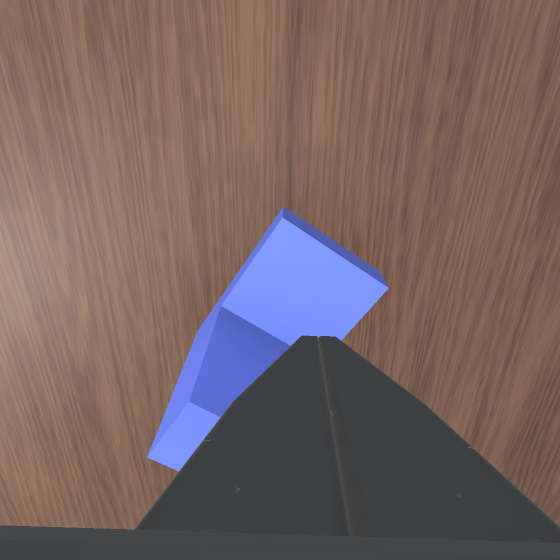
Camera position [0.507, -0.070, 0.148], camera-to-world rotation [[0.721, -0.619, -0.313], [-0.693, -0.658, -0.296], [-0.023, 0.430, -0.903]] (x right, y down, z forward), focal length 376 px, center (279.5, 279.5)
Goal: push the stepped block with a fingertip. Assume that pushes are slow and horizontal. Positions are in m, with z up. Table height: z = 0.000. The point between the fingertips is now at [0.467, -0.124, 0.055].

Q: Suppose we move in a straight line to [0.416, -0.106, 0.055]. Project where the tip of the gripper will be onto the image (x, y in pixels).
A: [162, 399]

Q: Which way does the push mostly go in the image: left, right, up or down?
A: left

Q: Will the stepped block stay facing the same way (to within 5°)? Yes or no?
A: No

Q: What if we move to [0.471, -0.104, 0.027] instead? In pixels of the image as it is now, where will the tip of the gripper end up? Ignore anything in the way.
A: [281, 258]

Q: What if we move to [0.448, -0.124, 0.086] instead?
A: [264, 470]

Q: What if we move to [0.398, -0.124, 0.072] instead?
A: [155, 503]

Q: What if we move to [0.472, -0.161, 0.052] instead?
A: [401, 401]

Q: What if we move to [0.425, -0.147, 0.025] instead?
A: [272, 394]

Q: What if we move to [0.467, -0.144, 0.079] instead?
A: [374, 448]

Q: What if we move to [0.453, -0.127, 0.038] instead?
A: [289, 346]

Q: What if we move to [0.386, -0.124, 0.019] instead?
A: [176, 401]
